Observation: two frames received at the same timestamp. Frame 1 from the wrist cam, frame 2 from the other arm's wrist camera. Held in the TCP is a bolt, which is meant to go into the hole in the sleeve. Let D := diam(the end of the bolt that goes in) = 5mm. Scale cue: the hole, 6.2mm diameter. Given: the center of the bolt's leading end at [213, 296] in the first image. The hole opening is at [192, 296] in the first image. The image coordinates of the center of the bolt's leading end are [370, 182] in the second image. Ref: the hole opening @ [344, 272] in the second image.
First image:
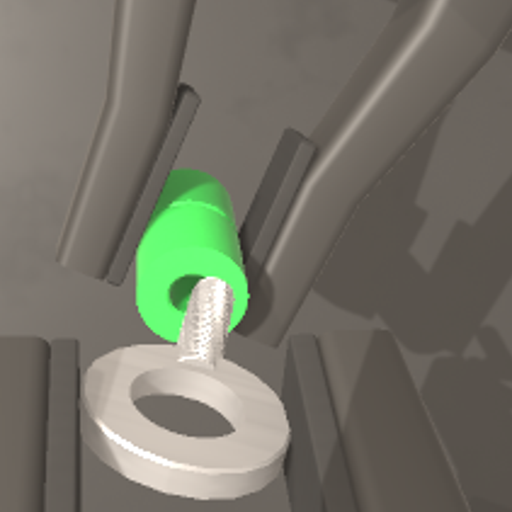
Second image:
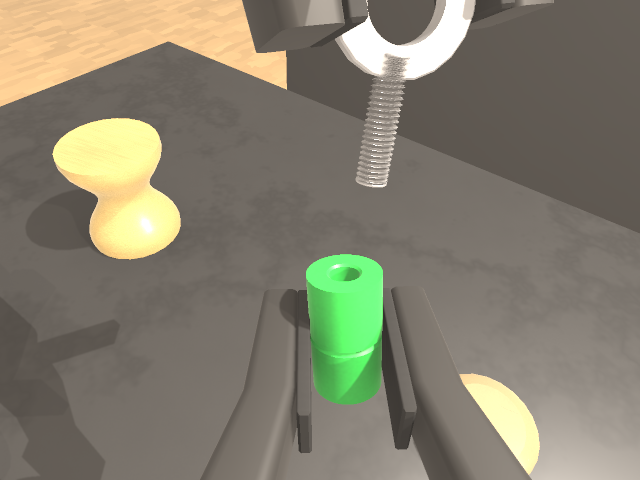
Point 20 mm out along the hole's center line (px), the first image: [199, 377]
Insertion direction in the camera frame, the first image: [0.00, -0.42, 0.91]
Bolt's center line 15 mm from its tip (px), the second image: [389, 80]
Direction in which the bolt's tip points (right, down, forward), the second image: [-0.13, 0.91, 0.39]
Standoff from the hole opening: 22 mm
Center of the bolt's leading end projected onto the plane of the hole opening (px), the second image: [370, 304]
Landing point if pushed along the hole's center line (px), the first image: [202, 214]
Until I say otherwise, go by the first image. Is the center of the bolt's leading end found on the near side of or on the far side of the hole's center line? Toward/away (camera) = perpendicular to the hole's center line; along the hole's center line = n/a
Near side
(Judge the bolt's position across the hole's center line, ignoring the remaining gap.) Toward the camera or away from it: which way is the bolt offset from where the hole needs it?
Toward
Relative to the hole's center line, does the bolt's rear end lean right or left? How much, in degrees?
Left, 9.4°
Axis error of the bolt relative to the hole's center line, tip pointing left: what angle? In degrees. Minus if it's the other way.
-9.4
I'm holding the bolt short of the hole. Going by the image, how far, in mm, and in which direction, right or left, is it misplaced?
3 mm, right
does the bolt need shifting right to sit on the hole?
no
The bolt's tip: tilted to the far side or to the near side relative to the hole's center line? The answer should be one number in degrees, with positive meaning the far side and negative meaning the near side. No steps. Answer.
3.7
